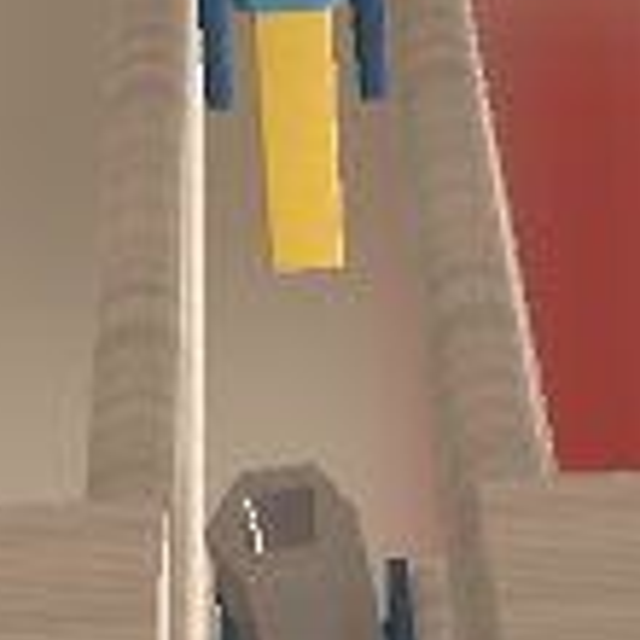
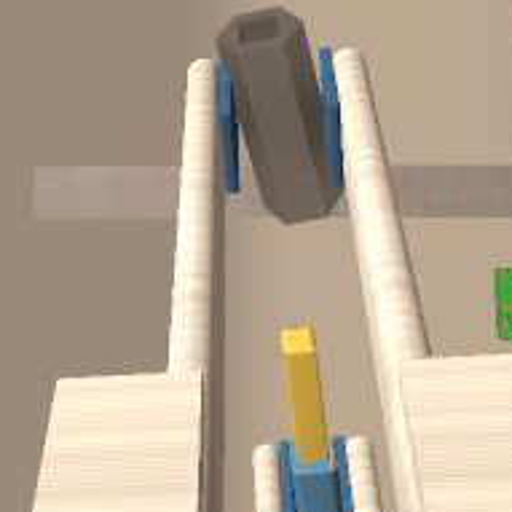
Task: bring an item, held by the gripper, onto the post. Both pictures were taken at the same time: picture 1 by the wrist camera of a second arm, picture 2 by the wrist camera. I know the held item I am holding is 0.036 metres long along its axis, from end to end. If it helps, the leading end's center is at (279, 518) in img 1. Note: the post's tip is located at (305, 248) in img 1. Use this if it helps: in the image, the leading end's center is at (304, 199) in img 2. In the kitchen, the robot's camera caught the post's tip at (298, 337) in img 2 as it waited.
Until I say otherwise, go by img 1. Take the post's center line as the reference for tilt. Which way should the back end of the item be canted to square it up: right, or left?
It should be canted left.
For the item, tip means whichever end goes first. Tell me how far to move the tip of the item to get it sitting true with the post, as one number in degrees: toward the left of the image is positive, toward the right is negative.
-7°
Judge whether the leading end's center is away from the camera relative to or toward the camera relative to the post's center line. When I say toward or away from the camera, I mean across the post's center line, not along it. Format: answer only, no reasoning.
Toward
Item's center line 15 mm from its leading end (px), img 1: (305, 621)
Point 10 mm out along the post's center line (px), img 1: (310, 326)
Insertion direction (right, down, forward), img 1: [-0.07, -0.83, -0.56]
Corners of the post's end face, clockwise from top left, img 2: (284, 329), (311, 326), (313, 345), (286, 348)
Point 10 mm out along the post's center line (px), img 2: (293, 297)
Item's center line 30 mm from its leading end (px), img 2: (266, 60)
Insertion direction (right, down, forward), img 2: [0.13, 0.89, 0.44]
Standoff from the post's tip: 34.0 mm
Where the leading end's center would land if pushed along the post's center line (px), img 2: (320, 343)
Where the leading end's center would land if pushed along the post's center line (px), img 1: (259, 269)
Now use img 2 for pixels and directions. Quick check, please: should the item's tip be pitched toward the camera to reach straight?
Yes
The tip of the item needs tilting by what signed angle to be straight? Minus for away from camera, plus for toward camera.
+3°
